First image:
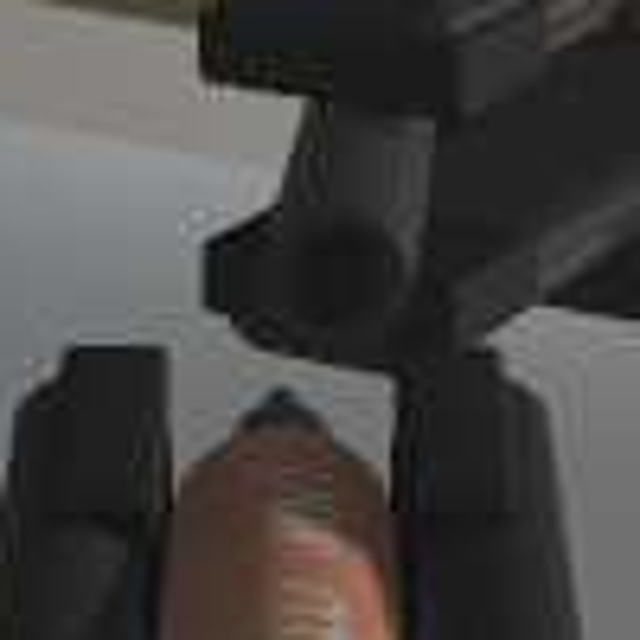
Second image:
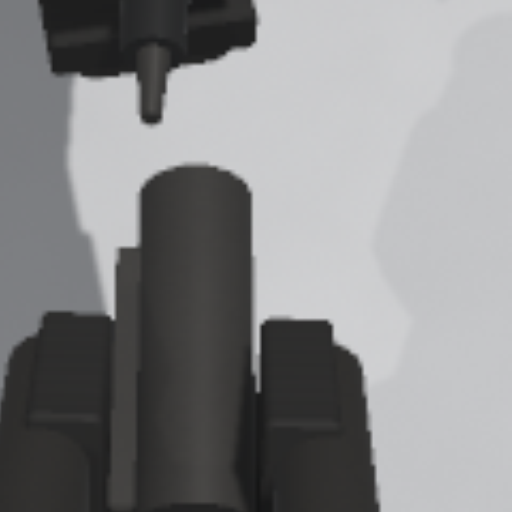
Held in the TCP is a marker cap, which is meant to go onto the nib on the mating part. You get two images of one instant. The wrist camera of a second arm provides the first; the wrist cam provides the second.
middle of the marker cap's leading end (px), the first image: (334, 277)
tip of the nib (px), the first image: (281, 401)
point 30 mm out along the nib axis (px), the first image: (281, 271)
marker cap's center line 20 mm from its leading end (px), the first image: (352, 197)
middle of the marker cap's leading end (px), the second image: (195, 196)
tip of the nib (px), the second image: (150, 119)
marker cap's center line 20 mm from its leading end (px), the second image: (194, 350)
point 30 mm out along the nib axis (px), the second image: (140, 350)
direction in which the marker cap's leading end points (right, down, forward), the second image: [0.00, -0.83, 0.56]
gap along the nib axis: 12.8 mm
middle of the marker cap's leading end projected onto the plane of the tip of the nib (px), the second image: (197, 100)
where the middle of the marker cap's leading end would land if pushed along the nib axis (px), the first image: (338, 334)

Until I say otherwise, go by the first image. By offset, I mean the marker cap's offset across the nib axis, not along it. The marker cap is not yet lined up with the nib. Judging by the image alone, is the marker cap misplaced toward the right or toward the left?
Toward the right

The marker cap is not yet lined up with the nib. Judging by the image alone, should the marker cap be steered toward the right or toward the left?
Toward the left

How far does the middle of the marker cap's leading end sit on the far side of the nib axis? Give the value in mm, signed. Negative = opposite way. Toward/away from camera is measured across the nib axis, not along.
-5.3

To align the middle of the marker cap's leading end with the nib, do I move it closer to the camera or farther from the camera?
farther

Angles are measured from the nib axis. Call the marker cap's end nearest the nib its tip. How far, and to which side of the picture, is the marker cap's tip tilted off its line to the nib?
5° to the left

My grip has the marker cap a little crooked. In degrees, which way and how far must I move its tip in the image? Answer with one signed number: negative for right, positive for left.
-5°
